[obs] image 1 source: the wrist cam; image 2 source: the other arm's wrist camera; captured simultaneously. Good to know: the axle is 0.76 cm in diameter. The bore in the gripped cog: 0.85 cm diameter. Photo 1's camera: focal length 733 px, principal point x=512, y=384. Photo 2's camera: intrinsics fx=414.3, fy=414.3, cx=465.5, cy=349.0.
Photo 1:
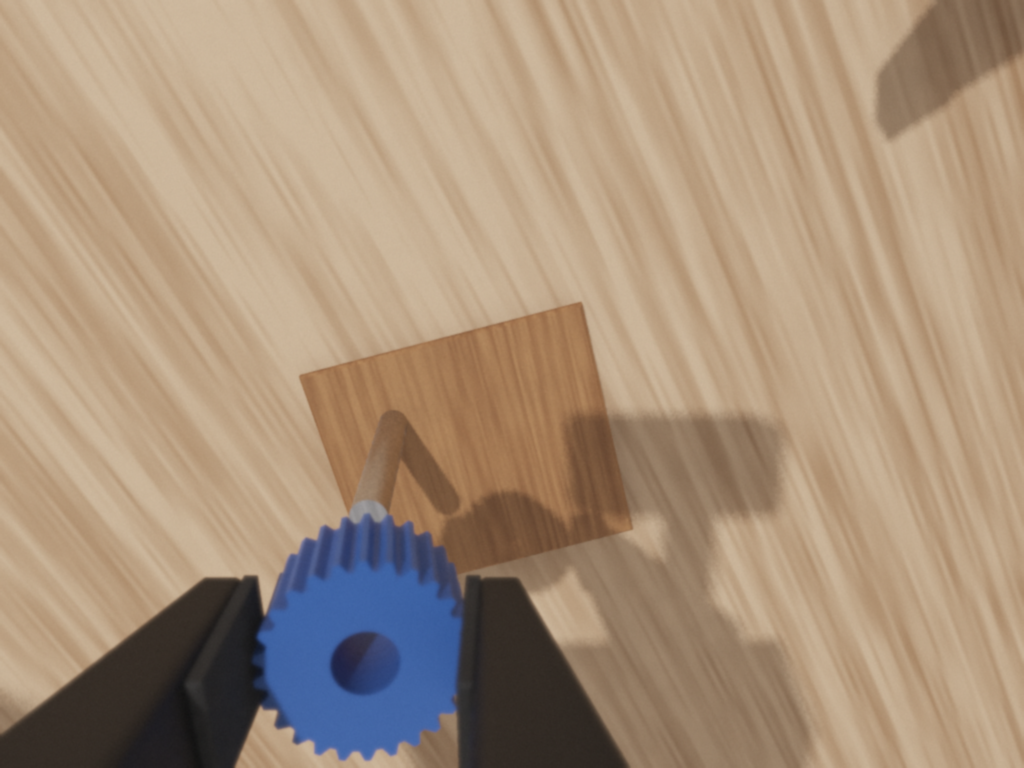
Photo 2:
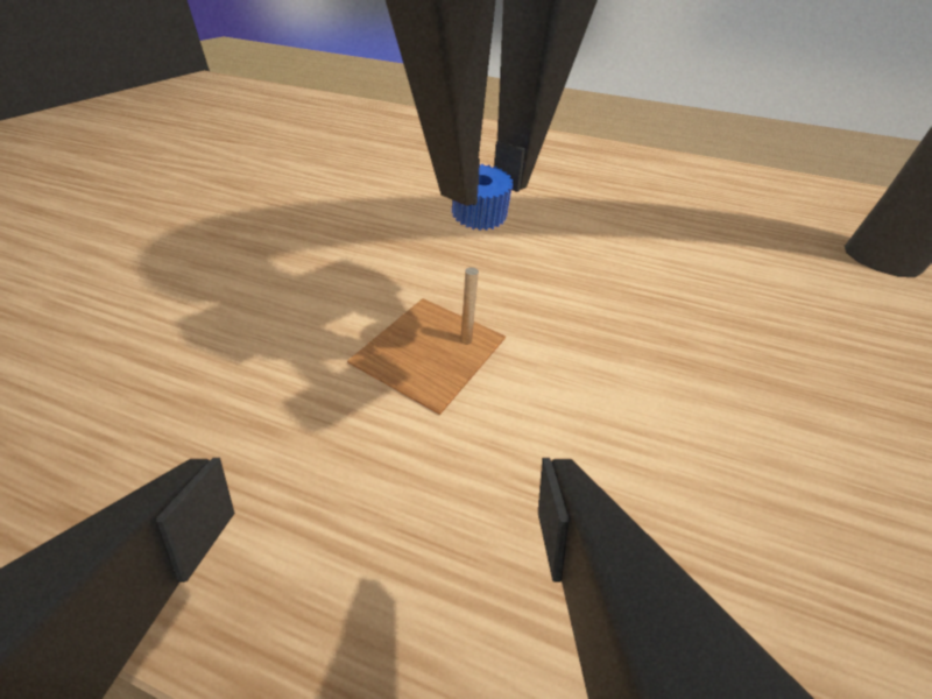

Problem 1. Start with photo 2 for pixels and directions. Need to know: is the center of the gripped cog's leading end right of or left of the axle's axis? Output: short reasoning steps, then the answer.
Leading end at x=479, y=212, axle at x=471, y=271
Gap along the axis ≈ 38.7 mm
Pushed straight on, it lands at x=473, y=279
Its miss has a component of 2.3 px right
Scale that way ≈ 1.82 px/mm
Offset = 2.3 / 1.82 = 1.3 mm
Answer: Right

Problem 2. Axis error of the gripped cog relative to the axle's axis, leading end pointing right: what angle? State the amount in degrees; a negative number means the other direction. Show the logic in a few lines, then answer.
Leading end at x=479, y=212
10 mm back along its center line: x=481, y=194
If it were straight, that would be at x=481, y=192
The difference has a component of 0.5 px right
At about 2.18 px/mm, that's 0.5 / 2.18 = 0.2 mm
Its tail end leans asin(0.2 / 10) = 1° that way, so its leading end points left
Answer: -1

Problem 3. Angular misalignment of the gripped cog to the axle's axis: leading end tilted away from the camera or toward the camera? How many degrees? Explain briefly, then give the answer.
If it were straight, the gripped cog would be seen about 64° from end-on
It's seen about 54° from end-on
Its tail end leans 64 - 54 = 10° toward the camera, so its leading end points away from the camera
Answer: Away, 10°

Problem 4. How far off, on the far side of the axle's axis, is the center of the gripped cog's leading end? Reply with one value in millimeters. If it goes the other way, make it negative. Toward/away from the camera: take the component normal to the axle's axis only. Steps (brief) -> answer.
Photo 2: leading end at x=479, y=212, axle at x=471, y=271
Photo 1: leading end at x=369, y=600, axle at x=368, y=517
Let g be the gap along the axis, d the offset away from photo 2's camera, and s the offset to the right in photo 2
s ≈ 1.3 mm
In photo 2 it looks 27.5 mm out along the axis: 0.83 g + 0.56 d = 27.5
In photo 1 it looks 3.2 mm across the axis (right is positive): -0.51 d - 0.86 s = 3.2
Solving: g = 38.8 mm, d = -8.5 mm
Answer: -8.5
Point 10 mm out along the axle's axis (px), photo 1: x=361, y=543
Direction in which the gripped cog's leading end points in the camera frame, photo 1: [-0.16, -0.17, 0.97]
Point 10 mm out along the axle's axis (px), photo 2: x=473, y=255
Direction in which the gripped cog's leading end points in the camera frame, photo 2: [-0.07, 0.58, 0.81]
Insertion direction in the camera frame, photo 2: [-0.06, 0.71, 0.70]
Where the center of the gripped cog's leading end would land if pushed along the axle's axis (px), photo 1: x=393, y=486

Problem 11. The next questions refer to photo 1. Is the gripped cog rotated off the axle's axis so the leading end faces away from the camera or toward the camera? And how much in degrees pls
Away, 9°
